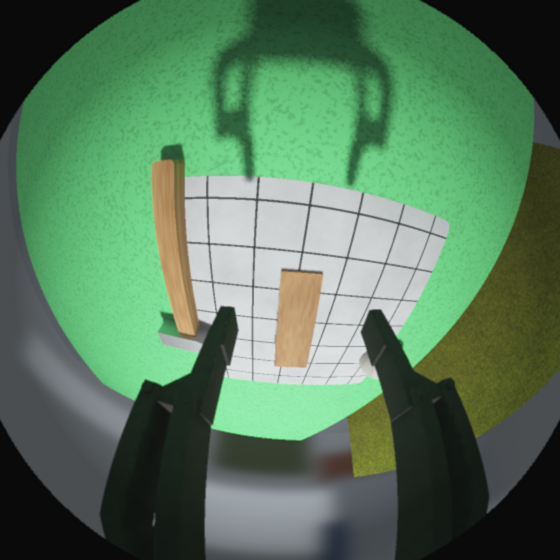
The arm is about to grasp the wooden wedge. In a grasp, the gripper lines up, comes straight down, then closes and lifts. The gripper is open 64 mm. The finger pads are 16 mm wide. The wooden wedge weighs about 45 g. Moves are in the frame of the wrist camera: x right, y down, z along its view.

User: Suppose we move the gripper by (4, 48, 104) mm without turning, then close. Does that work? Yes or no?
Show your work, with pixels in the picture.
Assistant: Open fingertips: (263, 344) and (324, 345)
Their height above the table: 27 mm
Way in: clear.
Between the pads: nothing. They close 5 mm short of it.
Answer: No

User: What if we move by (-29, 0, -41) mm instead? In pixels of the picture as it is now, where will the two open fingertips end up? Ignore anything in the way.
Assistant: (134, 335) and (329, 354)

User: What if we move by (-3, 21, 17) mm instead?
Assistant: (239, 346) and (345, 348)

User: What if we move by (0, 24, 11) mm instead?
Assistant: (243, 356) and (353, 357)

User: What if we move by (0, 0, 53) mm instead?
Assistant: (252, 305) and (335, 307)
